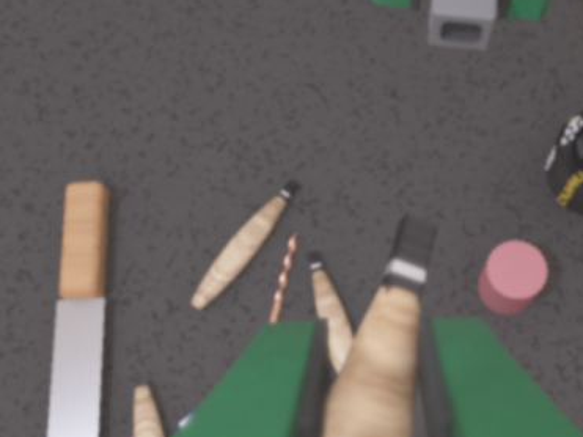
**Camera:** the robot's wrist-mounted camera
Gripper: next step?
Tilt the gripped part's tail end 9 deg right and 2 deg away from the camera, pivoting on its tip. Turn it 18 deg counterclockwise, as seen from its tail end. Shift the gripped part 4.0 mm right and 3.6 mm toward the camera. Then push it straight in.

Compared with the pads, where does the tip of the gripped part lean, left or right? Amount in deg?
15 deg right

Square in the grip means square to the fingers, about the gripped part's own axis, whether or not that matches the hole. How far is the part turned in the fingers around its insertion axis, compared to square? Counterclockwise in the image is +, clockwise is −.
-19°

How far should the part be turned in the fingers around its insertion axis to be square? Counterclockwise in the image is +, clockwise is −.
19°
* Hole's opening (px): x=460, y=32
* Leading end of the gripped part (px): x=418, y=223
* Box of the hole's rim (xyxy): [440, 21, 481, 43]
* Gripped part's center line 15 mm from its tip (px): x=391, y=331
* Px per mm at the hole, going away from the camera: 4.8
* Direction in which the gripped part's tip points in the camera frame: [0.22, -0.89, 0.40]
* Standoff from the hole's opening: 27.5 mm
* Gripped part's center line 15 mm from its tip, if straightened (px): x=410, y=335
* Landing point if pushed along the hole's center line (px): x=431, y=47
